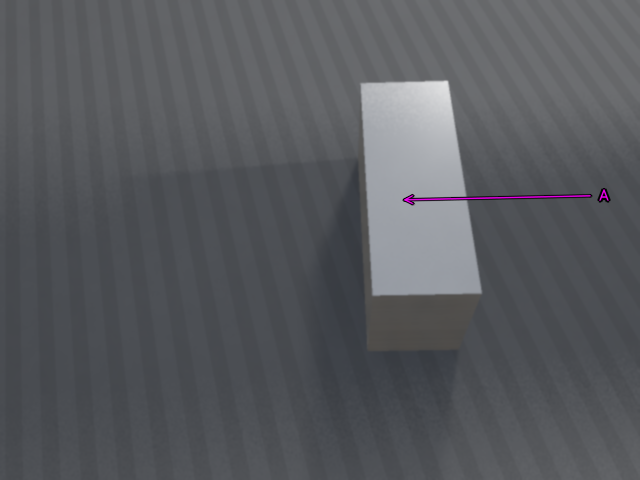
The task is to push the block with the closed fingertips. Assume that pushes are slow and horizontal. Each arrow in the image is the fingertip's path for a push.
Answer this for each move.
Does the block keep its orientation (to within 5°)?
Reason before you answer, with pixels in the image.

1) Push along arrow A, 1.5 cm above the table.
Center of mass: (408, 213)
Path: (590, 195) to (404, 199)
Looking along the push, its line passes 0.7 cm right of the center of mass.
Pushing on the right turns it counterclockwise.
Answer: No.
